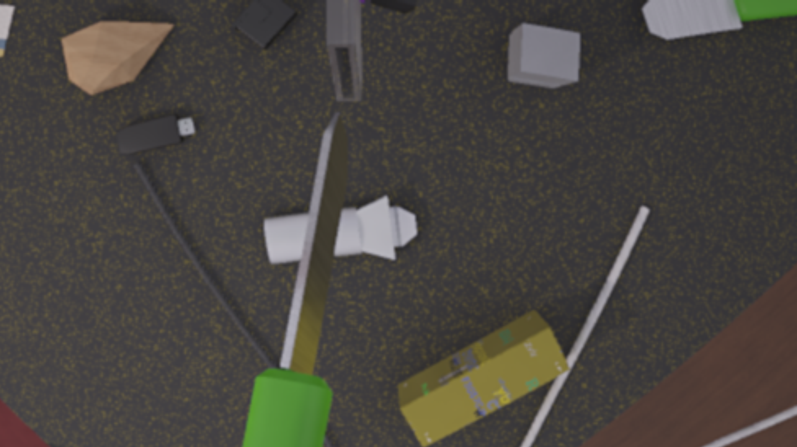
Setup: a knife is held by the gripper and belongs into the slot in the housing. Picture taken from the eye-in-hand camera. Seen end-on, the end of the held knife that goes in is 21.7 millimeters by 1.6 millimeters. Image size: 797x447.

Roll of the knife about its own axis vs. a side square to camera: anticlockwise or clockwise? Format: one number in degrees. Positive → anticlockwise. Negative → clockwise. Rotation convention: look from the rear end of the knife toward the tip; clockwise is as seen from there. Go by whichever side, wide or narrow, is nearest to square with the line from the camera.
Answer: 13
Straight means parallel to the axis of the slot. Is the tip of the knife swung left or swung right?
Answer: It's swung right.
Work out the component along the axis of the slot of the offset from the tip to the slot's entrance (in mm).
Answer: 16.6 mm
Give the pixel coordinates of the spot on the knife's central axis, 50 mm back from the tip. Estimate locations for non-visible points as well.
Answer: (301, 352)
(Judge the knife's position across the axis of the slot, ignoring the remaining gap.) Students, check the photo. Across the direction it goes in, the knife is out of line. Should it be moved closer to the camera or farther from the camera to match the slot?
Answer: Farther
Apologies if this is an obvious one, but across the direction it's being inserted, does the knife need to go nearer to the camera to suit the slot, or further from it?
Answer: further
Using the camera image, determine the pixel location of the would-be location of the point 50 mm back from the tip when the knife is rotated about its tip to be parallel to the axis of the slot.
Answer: (335, 356)
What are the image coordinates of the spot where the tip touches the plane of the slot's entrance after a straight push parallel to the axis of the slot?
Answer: (342, 61)
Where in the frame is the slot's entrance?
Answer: (345, 74)
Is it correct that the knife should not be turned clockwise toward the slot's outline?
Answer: No
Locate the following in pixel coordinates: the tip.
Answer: (342, 125)
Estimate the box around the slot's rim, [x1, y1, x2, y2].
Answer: [334, 47, 354, 98]
